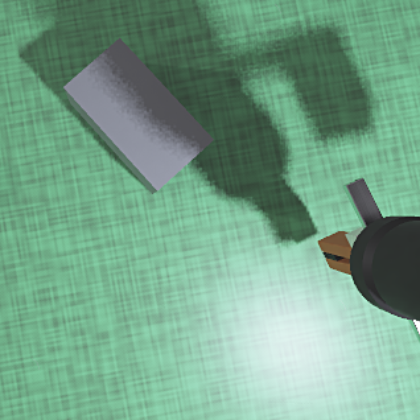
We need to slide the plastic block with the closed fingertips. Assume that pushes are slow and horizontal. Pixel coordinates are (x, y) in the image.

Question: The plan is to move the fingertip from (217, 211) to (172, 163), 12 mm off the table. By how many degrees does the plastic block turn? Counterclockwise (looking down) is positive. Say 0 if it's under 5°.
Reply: 0
